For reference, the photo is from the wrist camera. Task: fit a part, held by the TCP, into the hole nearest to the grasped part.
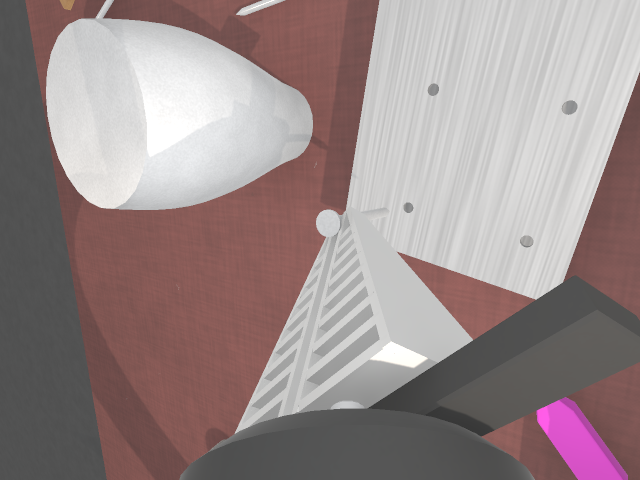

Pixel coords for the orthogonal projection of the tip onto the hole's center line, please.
(390, 214)
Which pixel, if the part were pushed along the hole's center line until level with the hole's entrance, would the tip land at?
(407, 204)
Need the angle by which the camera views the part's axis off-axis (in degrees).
21°
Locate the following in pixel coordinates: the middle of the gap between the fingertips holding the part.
(346, 220)
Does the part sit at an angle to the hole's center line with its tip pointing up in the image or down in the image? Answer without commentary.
down
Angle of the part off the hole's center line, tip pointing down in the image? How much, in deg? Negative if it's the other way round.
3
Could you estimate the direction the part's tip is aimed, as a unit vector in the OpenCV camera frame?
[0.48, -0.12, 0.87]
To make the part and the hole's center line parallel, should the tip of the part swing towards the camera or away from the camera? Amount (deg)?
towards, 6°
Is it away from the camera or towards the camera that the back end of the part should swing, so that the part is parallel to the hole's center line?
away
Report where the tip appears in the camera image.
(389, 211)
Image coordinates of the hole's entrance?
(408, 207)
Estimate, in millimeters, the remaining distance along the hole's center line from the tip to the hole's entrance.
17.9 mm
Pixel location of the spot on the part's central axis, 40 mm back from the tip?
(342, 220)
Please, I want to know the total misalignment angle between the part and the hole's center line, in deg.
7°
